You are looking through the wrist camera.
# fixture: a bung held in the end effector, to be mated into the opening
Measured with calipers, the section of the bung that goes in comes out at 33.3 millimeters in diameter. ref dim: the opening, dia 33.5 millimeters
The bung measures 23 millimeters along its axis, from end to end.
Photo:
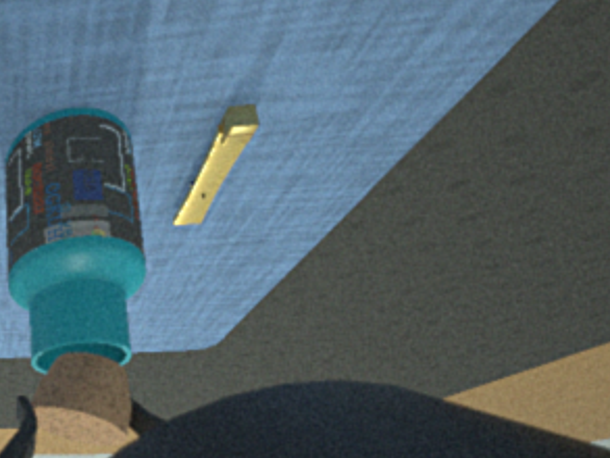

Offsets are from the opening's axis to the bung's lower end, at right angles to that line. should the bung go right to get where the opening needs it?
no
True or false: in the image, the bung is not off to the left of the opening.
True
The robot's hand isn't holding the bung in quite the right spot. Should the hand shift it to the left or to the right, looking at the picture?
It should shift it to the left.
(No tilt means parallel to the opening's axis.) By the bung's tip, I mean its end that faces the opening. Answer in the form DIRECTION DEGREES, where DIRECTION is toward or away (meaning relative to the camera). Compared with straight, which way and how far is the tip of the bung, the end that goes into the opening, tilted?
away 5
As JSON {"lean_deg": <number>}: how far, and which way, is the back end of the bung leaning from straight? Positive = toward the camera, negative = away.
{"lean_deg": 5}
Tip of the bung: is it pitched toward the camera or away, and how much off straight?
Away, 5°
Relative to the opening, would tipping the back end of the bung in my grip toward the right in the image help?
Yes
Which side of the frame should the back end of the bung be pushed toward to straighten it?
Right
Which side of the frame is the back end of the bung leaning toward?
Left
